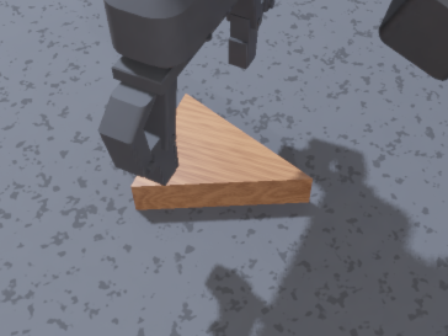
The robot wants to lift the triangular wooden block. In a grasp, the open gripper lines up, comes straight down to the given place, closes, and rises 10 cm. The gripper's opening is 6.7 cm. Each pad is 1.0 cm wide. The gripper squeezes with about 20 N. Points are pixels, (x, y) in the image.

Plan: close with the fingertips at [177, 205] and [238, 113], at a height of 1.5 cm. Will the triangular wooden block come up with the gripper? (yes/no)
yes
